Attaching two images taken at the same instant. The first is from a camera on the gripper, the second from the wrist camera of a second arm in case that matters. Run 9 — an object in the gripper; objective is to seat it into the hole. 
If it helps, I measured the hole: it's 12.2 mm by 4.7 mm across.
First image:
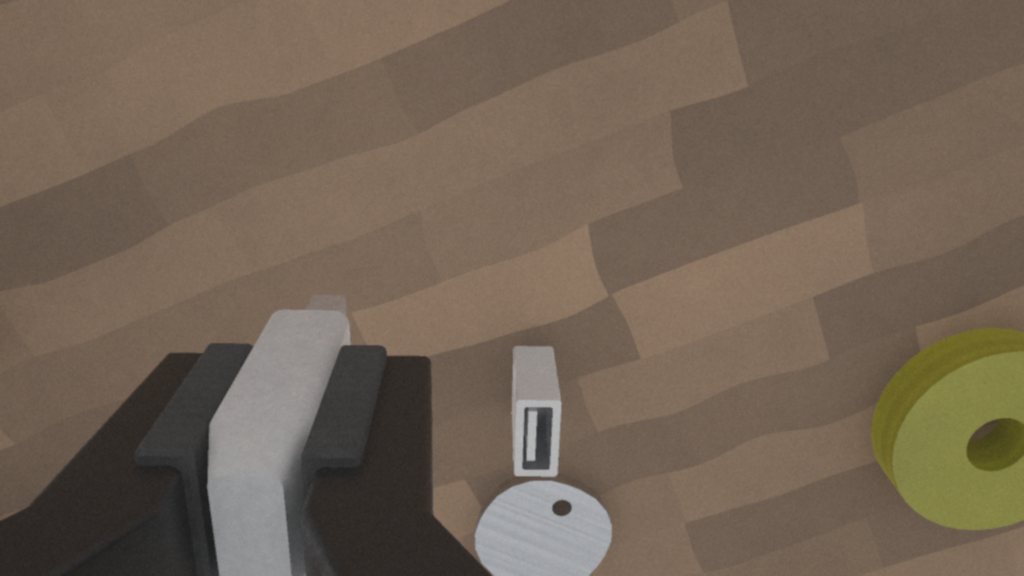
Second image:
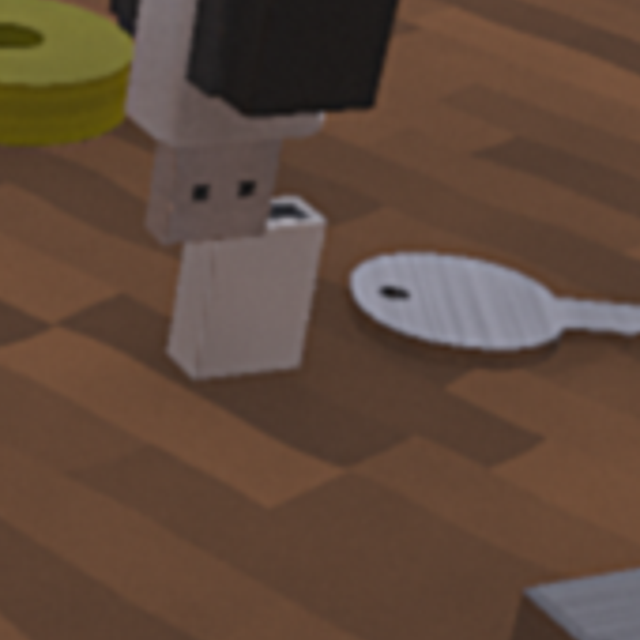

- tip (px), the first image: [331, 334]
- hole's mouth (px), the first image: [537, 439]
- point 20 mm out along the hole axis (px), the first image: [544, 515]
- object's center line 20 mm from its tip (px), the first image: [301, 409]
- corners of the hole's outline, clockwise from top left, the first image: [524, 406], [553, 407], [549, 470], [521, 469]
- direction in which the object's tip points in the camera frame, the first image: [-0.02, -0.39, 0.92]
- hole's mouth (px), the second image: [258, 214]
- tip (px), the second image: [205, 232]
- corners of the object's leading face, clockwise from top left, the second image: [143, 228], [245, 219], [266, 236], [163, 246]
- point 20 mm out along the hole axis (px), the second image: [285, 55]
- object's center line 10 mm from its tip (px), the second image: [219, 142]
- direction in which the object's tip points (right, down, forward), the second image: [-0.07, 0.87, 0.48]
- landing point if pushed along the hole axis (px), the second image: [186, 350]
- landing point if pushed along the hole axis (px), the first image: [347, 294]

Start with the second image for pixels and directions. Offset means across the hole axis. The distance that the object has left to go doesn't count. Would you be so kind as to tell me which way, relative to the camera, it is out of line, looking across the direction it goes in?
Toward the camera

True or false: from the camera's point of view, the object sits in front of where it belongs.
True

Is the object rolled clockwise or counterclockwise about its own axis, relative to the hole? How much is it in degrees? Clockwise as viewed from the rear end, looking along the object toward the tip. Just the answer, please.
0.0°

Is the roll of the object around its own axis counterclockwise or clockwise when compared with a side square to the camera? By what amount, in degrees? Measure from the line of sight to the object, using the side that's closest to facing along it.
31.8° counterclockwise
